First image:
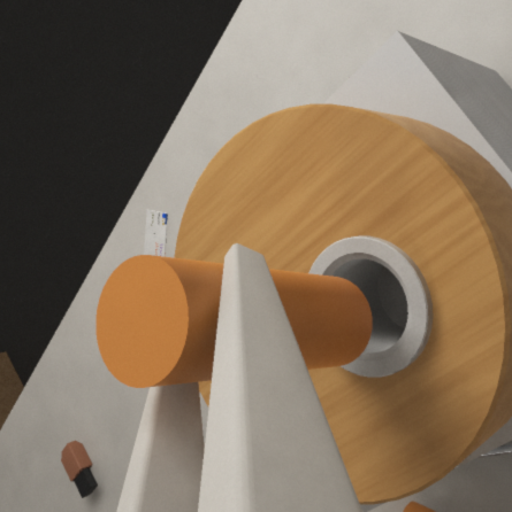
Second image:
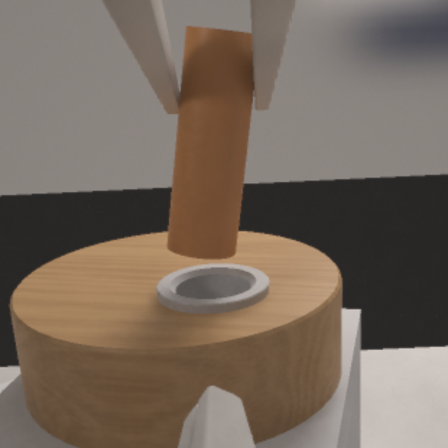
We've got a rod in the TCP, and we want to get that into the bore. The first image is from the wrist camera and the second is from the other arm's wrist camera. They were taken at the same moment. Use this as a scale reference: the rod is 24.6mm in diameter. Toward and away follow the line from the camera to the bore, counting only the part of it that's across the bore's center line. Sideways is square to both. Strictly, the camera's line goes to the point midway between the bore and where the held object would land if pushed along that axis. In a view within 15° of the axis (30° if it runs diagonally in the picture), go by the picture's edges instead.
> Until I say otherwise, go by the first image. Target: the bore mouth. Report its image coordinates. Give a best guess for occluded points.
[361, 306]

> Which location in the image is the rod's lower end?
[331, 320]

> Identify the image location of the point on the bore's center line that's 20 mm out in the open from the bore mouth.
[324, 317]

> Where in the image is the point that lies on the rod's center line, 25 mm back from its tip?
[283, 320]

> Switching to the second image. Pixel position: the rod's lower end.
[201, 249]

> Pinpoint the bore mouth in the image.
[212, 282]

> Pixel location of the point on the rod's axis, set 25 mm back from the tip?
[208, 180]

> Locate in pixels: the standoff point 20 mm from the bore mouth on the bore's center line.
[209, 229]

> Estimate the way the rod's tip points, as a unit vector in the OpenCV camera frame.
[-0.11, 0.96, 0.26]

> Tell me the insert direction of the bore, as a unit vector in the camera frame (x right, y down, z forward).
[0.05, 0.94, 0.33]

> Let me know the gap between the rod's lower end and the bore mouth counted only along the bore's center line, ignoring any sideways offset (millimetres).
12.7

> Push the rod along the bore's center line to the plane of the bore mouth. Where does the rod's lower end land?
[203, 282]

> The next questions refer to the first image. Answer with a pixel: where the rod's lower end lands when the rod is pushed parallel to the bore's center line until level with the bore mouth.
[354, 313]

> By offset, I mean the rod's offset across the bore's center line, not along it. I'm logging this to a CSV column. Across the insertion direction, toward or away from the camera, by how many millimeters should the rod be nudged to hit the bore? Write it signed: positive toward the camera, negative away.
2.9

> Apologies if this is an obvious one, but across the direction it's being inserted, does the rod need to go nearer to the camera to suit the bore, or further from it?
nearer

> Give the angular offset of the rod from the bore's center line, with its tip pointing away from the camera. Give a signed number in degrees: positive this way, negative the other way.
6

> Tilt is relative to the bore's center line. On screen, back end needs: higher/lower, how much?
Lower, 8°

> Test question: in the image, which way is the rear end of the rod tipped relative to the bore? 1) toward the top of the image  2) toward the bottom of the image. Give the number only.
1
